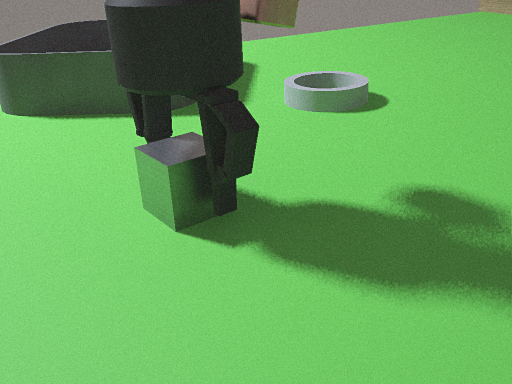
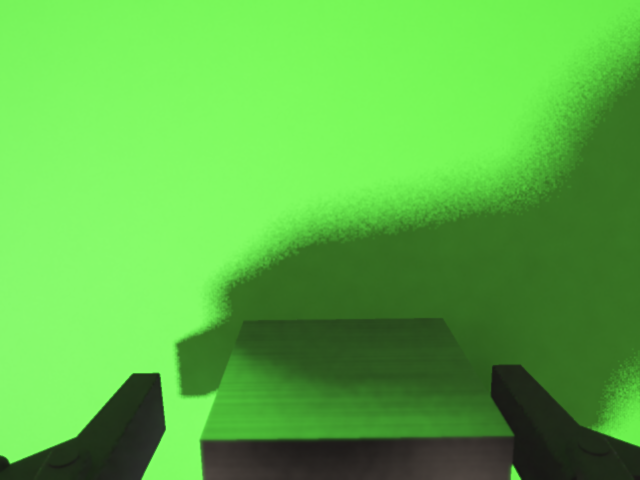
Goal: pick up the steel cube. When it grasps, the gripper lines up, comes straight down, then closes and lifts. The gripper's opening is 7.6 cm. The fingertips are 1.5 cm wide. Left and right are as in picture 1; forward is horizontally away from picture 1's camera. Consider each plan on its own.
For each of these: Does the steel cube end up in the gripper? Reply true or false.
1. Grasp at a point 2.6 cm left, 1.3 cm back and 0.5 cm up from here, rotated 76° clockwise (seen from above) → false
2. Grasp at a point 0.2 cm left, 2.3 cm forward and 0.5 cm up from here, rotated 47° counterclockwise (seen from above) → false
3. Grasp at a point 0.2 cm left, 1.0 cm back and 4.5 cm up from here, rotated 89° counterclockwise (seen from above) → false
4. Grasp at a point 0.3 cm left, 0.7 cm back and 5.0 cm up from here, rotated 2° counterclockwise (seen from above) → false
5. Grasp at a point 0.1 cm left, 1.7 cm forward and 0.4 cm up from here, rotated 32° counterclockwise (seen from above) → false
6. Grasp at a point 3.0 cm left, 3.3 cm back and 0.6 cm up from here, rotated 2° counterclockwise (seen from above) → false
